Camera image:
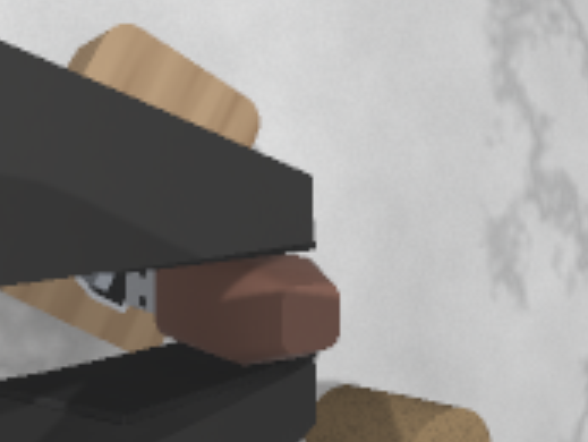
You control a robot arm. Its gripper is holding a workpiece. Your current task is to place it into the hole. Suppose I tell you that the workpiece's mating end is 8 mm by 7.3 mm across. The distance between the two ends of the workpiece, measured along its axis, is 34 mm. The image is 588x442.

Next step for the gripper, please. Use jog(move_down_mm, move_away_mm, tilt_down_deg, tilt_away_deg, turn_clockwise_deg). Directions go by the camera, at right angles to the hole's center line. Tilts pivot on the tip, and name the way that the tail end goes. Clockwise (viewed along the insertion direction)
jog(-0.5, -0.9, -1, -2, 28)

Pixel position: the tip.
(150, 280)

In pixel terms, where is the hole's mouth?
(111, 268)

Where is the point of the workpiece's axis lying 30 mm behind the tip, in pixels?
(283, 312)

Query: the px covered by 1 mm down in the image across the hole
7.1

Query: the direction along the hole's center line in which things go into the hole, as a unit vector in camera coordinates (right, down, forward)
[-0.50, 0.01, 0.86]

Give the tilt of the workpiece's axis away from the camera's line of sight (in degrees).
26°

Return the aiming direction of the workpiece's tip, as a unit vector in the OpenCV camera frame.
[-0.54, -0.01, 0.84]

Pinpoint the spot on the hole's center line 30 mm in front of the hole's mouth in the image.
(206, 288)

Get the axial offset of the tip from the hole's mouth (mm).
13 mm

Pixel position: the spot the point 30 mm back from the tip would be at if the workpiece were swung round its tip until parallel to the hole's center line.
(273, 306)

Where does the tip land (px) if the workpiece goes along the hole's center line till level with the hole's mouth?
(116, 272)
